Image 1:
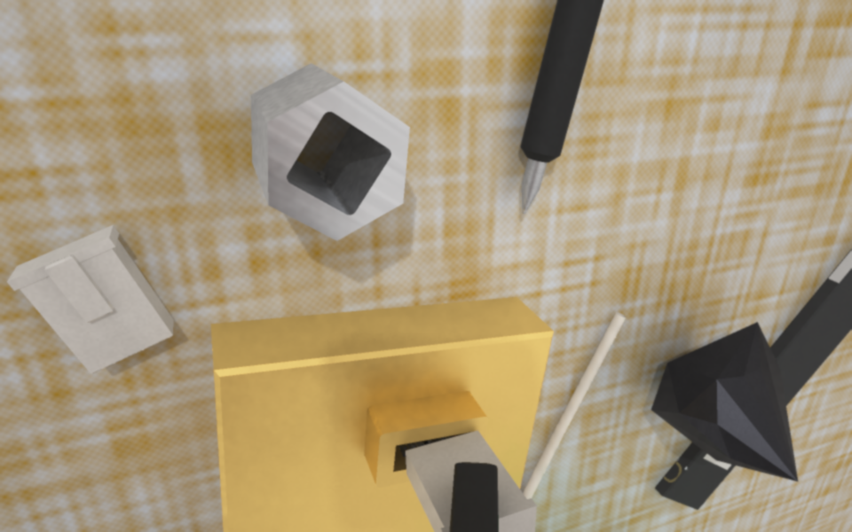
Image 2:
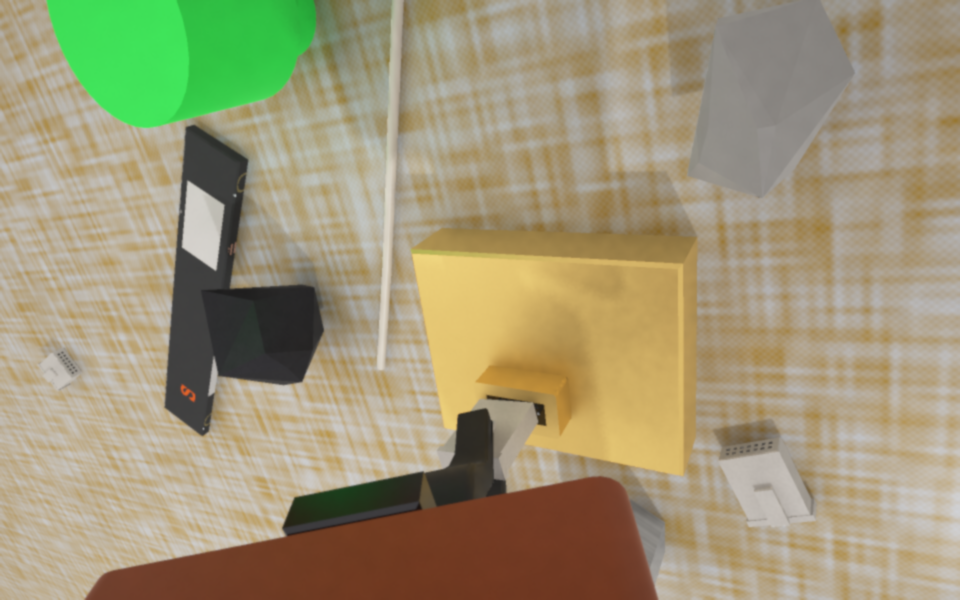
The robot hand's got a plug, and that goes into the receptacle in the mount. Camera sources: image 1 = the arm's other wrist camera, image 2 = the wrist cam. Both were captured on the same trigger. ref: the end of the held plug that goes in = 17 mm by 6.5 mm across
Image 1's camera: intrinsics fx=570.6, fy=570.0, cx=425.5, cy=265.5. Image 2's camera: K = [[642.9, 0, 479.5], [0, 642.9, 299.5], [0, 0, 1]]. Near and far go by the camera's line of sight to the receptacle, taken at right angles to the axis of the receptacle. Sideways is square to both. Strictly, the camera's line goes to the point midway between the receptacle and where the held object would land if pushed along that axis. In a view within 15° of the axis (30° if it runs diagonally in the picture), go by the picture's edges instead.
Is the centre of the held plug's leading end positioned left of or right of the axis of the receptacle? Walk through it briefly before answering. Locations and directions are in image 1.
Leading end at x=442, y=451, receptacle at x=433, y=451
Gap along the axis ≈ 0.3 mm
Pushed straight in, it lands at x=441, y=450
Its miss has a component of 8.3 px right
Scale that way ≈ 4.61 px/mm
Offset = 8.3 / 4.61 = 1.8 mm
=> right
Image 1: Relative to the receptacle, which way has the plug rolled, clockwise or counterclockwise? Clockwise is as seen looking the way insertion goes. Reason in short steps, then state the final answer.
Across its leading end, its midline runs from x=405, y=461 to x=477, y=441
Matched to the receptacle, that would run from x=405, y=458 to x=477, y=444
So it's rolled about 6° counterclockwise
=> counterclockwise
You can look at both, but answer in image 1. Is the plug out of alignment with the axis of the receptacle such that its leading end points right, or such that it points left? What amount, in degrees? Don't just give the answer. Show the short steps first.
Leading end at x=442, y=451
10 mm back along its center line: x=460, y=482
If it were straight, that would be at x=460, y=484
The difference has a component of 1.0 px right
At about 4.93 px/mm, that's 1.0 / 4.93 = 0.2 mm
Its tail end leans asin(0.2 / 10) = 1° that way, so its leading end points left
=> left, 1°
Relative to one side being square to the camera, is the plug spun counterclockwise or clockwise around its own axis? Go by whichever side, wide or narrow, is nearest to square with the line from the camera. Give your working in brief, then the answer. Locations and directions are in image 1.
Across its leading end, its midline runs from x=405, y=461 to x=477, y=441
Square to the camera, that would run from x=409, y=472 to x=474, y=430
So it's rolled about 23° clockwise
=> clockwise
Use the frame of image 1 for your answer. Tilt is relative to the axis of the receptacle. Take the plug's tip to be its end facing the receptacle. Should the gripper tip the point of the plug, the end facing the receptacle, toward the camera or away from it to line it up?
Toward the camera
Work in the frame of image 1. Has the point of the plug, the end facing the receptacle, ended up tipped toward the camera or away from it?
Away from it
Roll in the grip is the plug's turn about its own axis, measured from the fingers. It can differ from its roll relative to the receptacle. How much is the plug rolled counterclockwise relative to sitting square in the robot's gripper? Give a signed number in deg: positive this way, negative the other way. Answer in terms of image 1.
0
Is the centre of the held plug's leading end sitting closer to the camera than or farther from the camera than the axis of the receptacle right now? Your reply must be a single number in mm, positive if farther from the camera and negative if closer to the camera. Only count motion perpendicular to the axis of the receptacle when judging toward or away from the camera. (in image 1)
1.0
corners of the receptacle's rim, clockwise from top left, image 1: x=395, y=445, x=471, y=431, x=467, y=457, x=393, y=472
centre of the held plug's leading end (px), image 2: x=508, y=409
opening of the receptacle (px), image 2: x=515, y=410
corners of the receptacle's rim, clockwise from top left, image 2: x=486, y=394, x=544, y=404, x=546, y=426, x=489, y=415
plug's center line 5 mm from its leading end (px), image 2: x=501, y=420
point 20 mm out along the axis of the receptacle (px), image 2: x=484, y=453
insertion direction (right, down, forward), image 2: [0.45, -0.43, 0.79]
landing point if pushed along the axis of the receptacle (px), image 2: x=509, y=409
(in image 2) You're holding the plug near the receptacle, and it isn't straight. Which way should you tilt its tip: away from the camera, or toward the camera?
away
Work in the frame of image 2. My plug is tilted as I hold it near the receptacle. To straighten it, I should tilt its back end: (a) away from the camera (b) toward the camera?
b
